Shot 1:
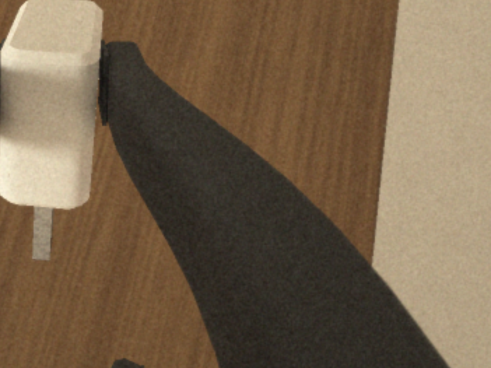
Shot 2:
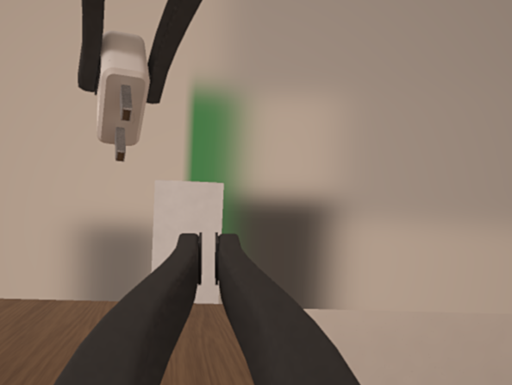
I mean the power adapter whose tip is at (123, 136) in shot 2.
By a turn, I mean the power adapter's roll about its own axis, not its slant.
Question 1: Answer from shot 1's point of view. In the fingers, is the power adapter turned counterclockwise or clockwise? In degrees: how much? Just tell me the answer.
Clockwise, 5°
